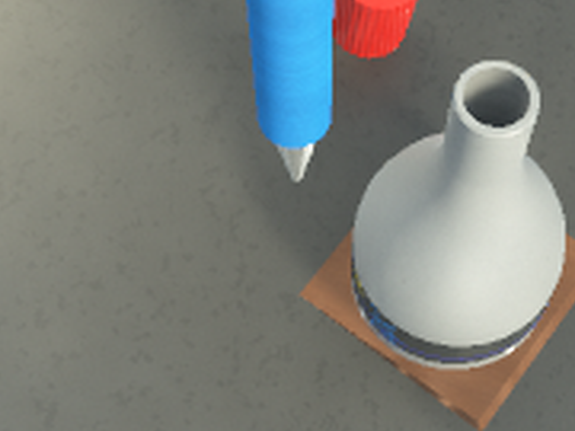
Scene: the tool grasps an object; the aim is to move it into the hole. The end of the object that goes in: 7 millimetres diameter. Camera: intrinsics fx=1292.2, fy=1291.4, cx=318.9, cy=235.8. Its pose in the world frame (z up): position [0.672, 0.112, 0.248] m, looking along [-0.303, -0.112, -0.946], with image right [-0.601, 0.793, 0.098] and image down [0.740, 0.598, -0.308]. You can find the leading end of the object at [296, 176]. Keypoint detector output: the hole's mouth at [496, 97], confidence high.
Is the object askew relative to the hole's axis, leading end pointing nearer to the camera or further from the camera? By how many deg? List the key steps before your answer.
Leading end at [296, 176]
30 mm back along its center line: [292, 66]
If it were straight, that would be at [292, 66]
The difference has a component of 0.0 px nearer to the camera
At about 7.61 px/mm, that's 0.0 / 7.61 = 0.0 mm
Its back end leans asin(0.0 / 30) = 0° that way
Answer: 0 degrees

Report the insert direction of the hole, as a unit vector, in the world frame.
[0.00, 0.12, -0.99]

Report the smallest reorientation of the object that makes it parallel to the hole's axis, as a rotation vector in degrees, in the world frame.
[0, 0, 0]

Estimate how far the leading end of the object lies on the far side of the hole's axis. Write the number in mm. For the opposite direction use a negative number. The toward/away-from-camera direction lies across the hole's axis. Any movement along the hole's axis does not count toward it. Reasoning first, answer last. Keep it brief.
Leading end at [296, 176], hole at [496, 97]
Gap along the axis ≈ 7.8 mm
Pushed straight in, it lands at [297, 199]
Its miss has a component of 126.2 px nearer to the camera
Scale that way ≈ 6.19 px/mm
Offset = 126.2 / 6.19 = 20.4 mm
Answer: -20.4

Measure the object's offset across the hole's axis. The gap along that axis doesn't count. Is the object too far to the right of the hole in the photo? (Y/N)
N

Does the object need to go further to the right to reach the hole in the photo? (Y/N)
Y

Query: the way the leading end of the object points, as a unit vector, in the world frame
[0.00, 0.12, -0.99]

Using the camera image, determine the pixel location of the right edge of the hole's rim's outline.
[530, 101]

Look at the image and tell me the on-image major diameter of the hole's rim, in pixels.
68 px

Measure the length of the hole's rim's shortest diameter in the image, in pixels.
59 px

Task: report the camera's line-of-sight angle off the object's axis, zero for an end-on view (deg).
25 degrees

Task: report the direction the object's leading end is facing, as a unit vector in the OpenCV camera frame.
[0.00, 0.38, 0.93]

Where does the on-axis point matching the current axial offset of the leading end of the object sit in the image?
[503, 70]

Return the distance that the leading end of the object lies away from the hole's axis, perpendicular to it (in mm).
33.6 mm
